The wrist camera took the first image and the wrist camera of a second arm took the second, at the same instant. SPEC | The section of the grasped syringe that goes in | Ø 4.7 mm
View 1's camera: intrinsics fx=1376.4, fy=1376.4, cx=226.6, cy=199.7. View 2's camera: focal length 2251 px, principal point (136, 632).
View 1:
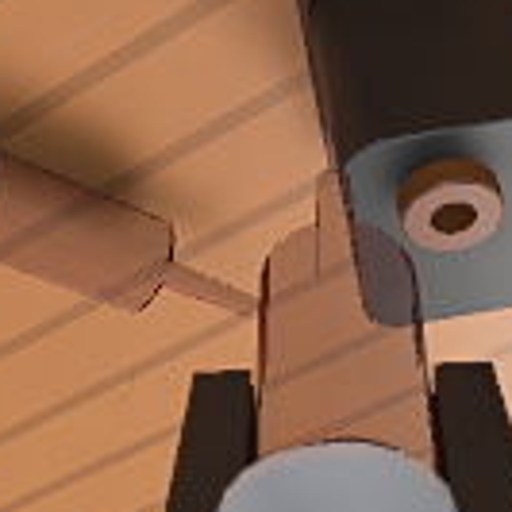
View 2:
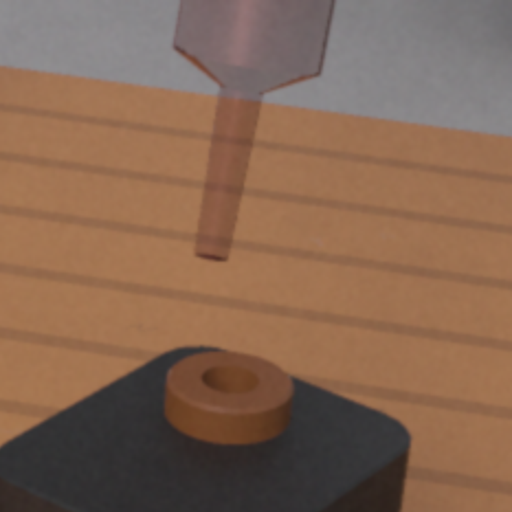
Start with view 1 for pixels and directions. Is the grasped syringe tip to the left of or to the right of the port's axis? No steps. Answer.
Left

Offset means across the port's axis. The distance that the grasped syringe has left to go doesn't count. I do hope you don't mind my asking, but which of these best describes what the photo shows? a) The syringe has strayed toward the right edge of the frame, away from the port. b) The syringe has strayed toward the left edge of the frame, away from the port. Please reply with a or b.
b

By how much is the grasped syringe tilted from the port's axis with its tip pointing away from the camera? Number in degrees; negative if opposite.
16

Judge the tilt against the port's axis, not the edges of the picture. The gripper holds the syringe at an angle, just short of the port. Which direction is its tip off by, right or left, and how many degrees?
Right, 3 degrees

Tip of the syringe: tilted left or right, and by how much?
Right by 3°

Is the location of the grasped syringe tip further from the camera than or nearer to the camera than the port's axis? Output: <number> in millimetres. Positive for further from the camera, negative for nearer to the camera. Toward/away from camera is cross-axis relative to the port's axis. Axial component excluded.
-15.6

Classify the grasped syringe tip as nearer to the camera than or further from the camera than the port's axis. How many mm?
Nearer, 15.6 mm
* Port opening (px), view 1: (453, 218)
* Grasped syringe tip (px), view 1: (333, 180)
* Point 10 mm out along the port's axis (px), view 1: (469, 279)
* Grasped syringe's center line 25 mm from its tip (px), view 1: (339, 308)
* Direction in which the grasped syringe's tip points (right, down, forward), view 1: [0.04, -0.52, 0.85]
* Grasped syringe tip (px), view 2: (210, 257)
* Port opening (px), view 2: (230, 379)
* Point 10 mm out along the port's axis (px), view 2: (238, 290)
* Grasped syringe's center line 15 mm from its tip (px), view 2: (236, 119)
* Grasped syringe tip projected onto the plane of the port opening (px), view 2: (208, 290)
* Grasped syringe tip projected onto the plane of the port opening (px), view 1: (329, 156)
